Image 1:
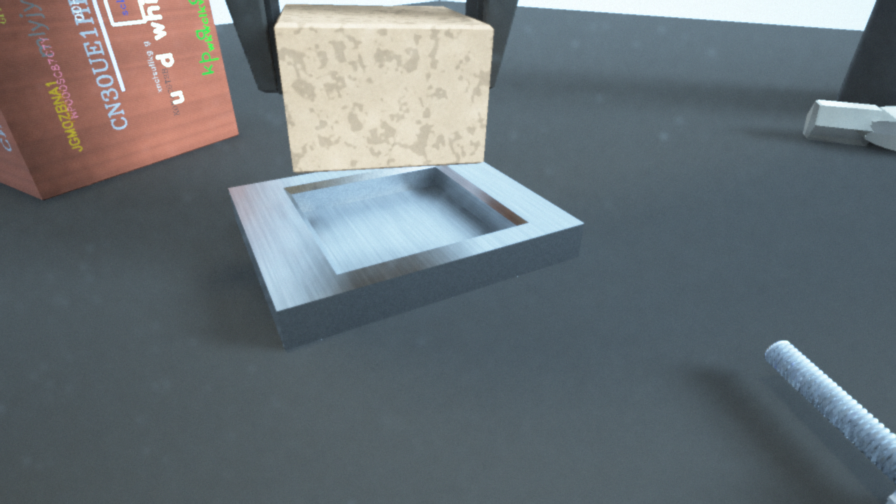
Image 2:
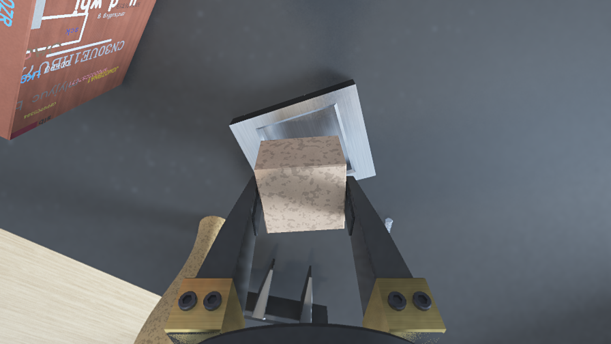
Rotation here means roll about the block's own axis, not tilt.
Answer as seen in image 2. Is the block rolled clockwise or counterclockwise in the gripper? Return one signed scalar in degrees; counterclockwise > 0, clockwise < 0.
4

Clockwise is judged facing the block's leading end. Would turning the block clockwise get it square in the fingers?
No

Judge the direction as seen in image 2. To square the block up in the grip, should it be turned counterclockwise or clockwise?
Clockwise
